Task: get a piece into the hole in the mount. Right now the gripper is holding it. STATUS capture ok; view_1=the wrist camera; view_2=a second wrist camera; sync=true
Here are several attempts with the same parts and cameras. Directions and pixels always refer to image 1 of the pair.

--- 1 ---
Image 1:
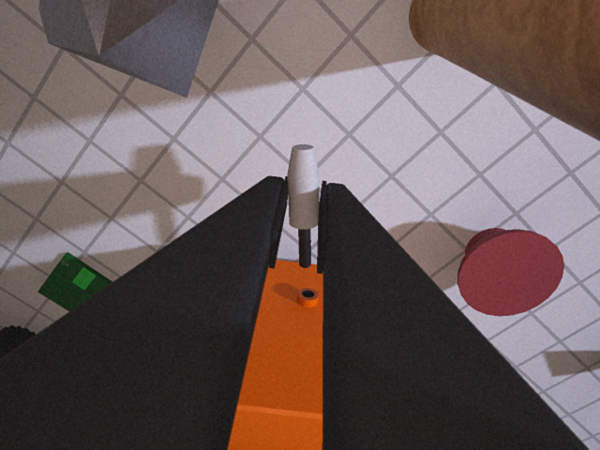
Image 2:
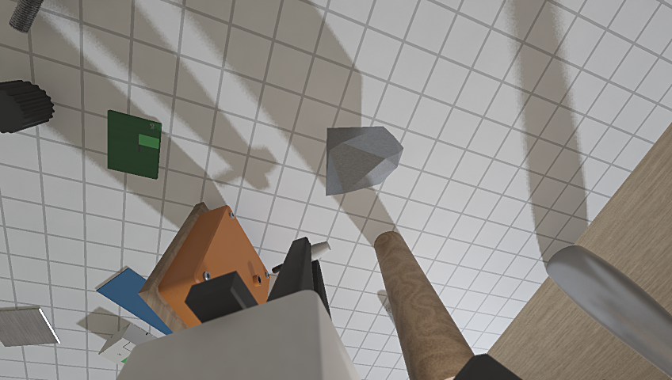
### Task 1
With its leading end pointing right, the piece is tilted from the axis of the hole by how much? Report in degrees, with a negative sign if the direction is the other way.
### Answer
7
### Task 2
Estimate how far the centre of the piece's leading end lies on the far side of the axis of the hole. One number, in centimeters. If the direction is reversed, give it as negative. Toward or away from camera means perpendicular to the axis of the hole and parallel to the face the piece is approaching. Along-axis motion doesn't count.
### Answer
0.09
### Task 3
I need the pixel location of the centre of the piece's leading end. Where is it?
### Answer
[305, 265]
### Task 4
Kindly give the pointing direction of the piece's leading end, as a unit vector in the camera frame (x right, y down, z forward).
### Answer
[0.02, 0.90, 0.44]

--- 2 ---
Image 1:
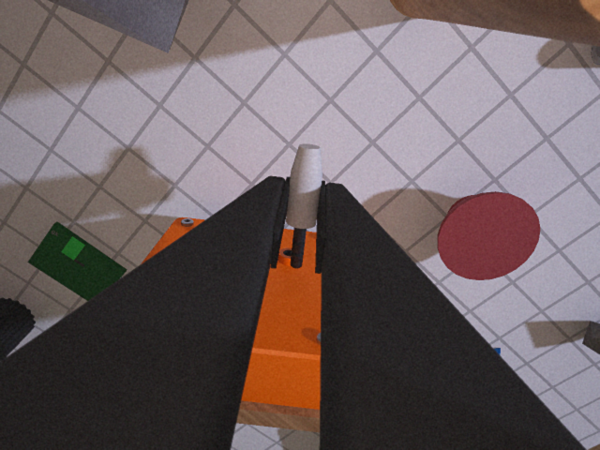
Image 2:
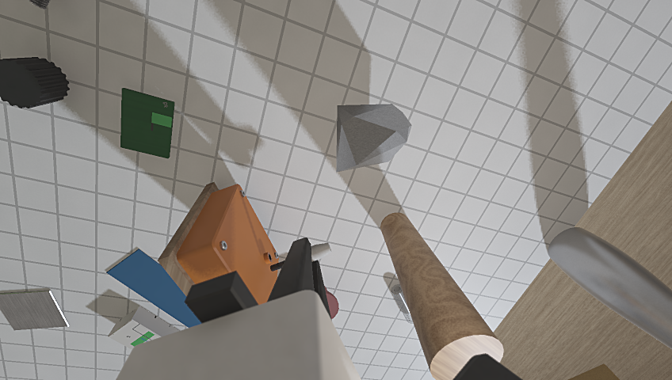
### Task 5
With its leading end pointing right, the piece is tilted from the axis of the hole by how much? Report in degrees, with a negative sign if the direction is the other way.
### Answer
0
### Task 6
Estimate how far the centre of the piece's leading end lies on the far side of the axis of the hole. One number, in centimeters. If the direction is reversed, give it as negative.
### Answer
-0.74
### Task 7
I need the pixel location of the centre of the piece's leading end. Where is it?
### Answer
[295, 266]
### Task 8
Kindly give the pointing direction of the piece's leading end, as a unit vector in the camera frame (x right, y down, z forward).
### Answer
[-0.10, 0.91, 0.41]

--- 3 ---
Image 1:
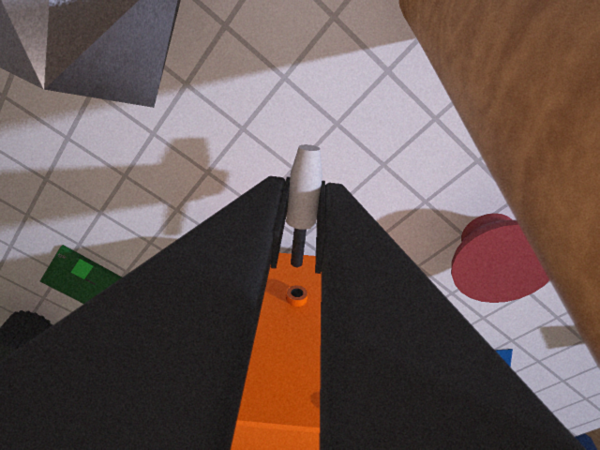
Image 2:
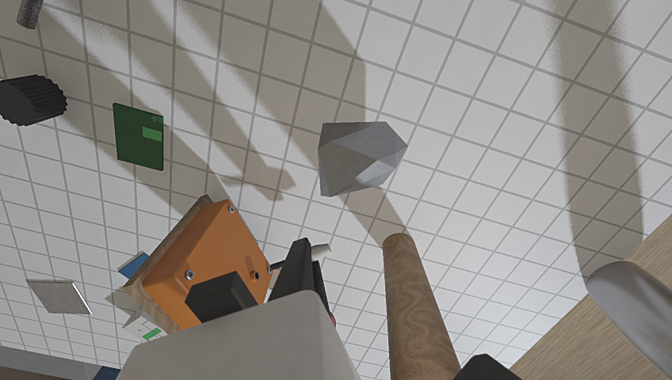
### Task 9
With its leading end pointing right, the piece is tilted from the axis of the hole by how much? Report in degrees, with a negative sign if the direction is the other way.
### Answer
-2
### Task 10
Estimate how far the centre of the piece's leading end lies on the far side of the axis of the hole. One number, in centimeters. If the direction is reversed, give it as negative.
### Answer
0.26
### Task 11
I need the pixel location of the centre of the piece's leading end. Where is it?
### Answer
[296, 265]
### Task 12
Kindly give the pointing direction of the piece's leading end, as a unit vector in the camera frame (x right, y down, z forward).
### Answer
[-0.10, 0.89, 0.45]

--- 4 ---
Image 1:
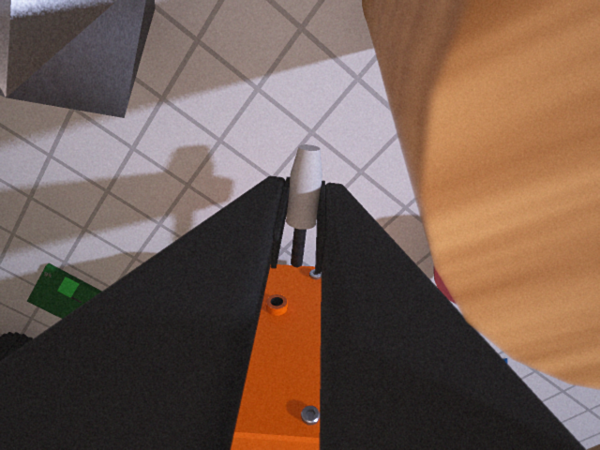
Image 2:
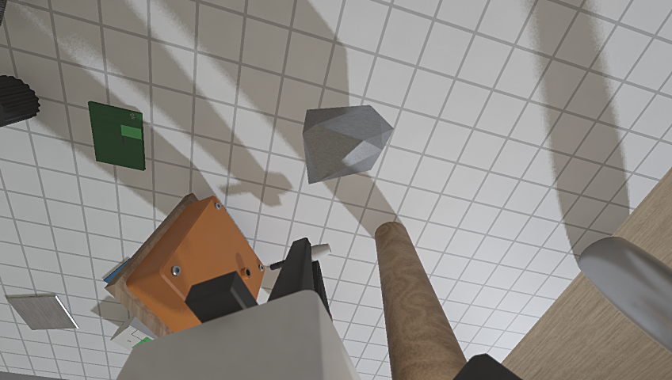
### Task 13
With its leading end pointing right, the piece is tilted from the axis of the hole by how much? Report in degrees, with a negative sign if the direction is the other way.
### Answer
-4
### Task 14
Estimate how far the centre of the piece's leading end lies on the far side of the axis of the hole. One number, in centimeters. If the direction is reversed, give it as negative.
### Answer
0.43
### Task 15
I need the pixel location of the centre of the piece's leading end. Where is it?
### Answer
[296, 265]
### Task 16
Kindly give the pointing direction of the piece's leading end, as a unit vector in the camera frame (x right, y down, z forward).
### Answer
[-0.10, 0.89, 0.45]

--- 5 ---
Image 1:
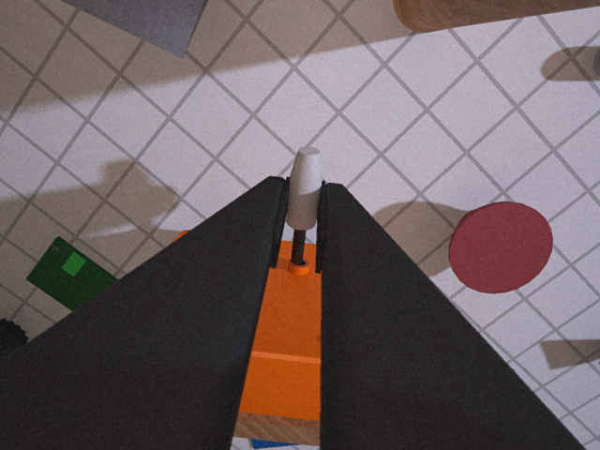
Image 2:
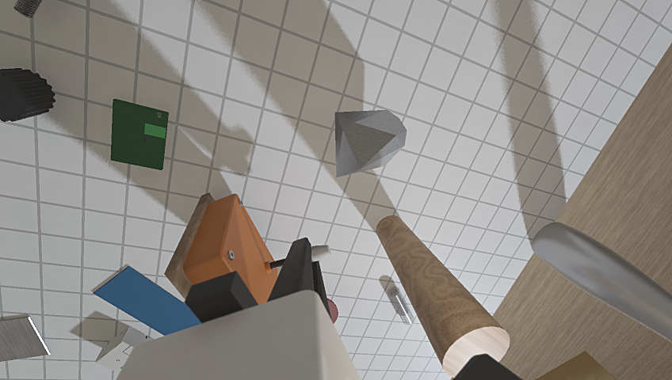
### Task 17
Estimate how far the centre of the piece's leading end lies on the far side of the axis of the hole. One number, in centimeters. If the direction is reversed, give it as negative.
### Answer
-0.06
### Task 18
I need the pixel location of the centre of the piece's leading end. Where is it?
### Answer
[296, 262]
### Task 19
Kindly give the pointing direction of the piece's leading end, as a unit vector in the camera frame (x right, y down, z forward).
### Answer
[-0.09, 0.84, 0.54]

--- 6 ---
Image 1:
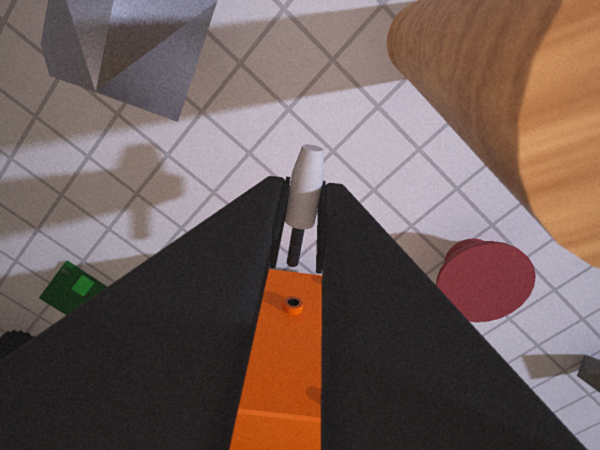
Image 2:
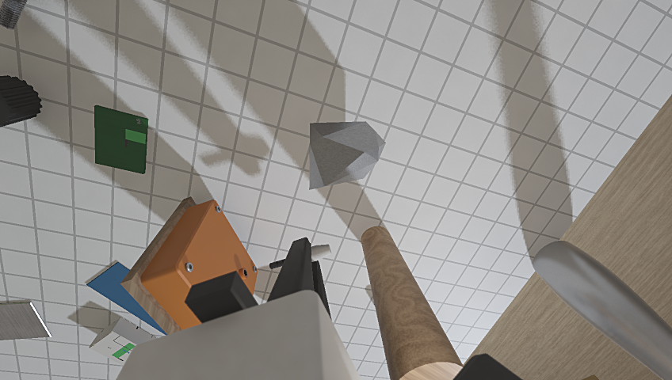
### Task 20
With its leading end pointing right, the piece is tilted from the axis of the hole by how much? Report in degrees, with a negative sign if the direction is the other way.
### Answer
-3
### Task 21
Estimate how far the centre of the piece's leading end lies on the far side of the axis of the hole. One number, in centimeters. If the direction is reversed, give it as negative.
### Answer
-0.38
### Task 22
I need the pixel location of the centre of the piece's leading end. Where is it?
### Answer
[292, 264]
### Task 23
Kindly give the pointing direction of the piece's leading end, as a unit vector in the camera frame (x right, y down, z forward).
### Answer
[-0.16, 0.88, 0.44]
